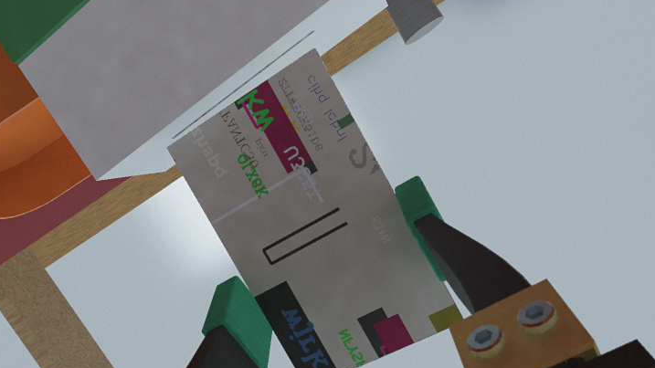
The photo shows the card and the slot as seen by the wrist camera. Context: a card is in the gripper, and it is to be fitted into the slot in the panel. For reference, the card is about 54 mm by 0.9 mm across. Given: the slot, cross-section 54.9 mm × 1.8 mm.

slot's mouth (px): [239, 87]
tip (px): [236, 100]
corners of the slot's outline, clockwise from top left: [172, 137], [311, 31], [312, 32], [174, 137]
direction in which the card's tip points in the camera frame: [-0.49, -0.87, -0.08]
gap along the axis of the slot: 0.0046 m
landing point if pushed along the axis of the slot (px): [227, 86]
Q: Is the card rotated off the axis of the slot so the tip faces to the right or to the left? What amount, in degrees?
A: right, 4°
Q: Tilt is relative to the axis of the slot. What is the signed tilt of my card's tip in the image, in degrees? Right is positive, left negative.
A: 4°
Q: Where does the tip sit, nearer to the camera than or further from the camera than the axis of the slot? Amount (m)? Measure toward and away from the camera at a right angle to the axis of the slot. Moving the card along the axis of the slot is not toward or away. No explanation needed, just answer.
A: nearer, 0.0074 m
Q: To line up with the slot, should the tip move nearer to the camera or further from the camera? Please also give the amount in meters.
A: further, 0.0074 m
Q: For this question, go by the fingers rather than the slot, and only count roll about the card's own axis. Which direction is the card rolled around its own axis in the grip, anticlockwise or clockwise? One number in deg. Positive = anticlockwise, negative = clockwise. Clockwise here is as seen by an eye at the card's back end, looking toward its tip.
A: 8
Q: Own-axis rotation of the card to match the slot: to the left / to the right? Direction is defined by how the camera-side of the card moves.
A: right
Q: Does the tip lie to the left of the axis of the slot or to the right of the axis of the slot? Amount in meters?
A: left, 0.0028 m
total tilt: 4°
